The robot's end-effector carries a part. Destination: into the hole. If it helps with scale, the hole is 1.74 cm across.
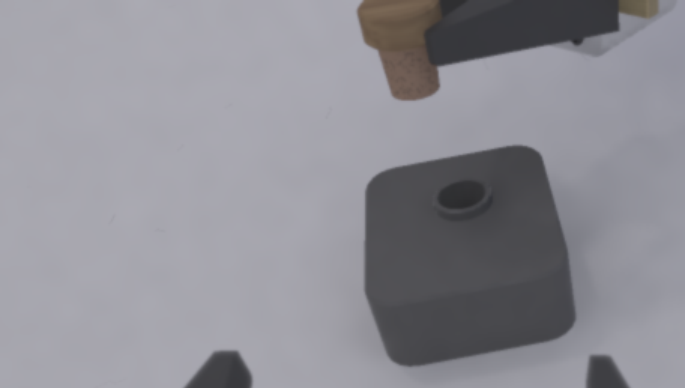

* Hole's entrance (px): (461, 194)
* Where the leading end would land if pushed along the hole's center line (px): (444, 204)
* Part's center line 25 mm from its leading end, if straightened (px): (395, 9)
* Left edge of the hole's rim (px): (437, 200)
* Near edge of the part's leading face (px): (417, 100)

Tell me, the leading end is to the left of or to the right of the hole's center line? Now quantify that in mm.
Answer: Left, 6.8 mm

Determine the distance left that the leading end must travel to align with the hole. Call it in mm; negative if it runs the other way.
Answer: -6.8

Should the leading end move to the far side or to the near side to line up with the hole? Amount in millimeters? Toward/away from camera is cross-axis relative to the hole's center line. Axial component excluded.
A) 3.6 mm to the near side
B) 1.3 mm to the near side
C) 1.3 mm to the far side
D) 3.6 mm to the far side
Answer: D

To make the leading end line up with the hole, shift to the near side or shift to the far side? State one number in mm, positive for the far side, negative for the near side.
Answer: 3.6

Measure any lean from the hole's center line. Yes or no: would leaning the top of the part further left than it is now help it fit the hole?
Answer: yes

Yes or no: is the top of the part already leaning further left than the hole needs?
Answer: no
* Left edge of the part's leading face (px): (391, 93)
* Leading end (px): (415, 89)
